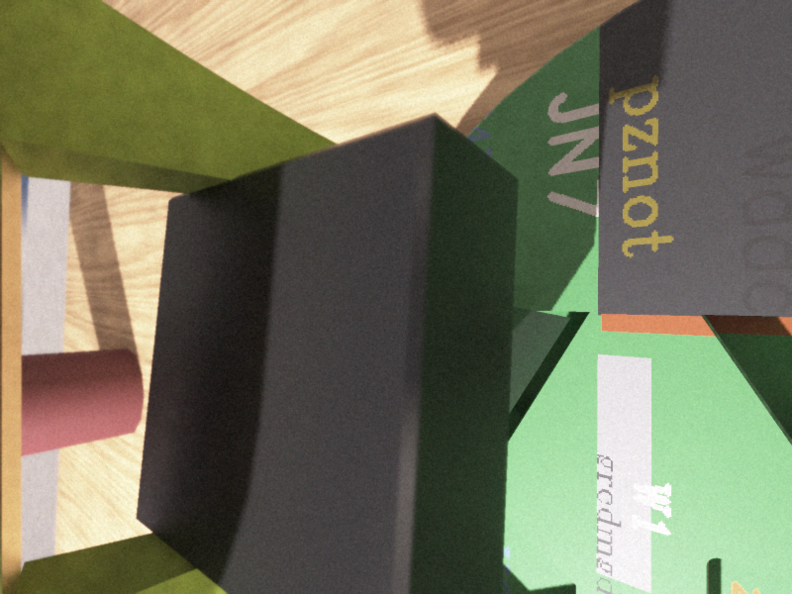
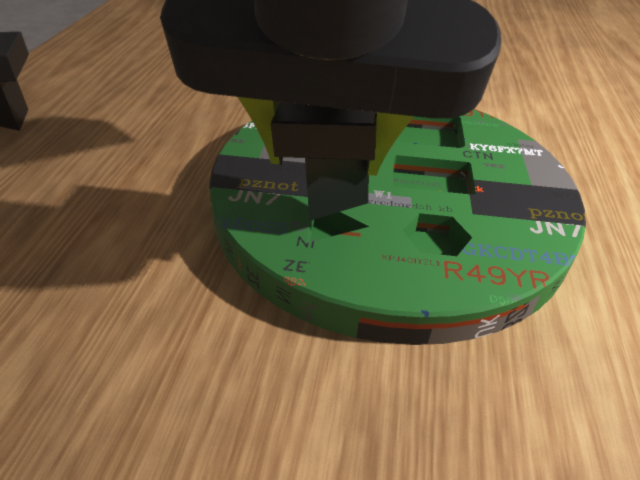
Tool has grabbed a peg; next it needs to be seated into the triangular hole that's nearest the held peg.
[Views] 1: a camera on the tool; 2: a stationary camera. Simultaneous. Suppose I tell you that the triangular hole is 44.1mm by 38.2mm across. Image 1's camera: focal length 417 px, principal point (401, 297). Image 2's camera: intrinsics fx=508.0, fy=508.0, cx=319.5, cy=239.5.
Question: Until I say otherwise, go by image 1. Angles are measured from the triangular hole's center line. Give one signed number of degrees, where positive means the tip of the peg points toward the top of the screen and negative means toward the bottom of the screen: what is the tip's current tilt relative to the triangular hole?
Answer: -4

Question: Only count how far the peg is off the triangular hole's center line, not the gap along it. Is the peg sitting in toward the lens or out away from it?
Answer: in

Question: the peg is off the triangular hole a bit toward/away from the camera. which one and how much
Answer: toward, 1.8 mm
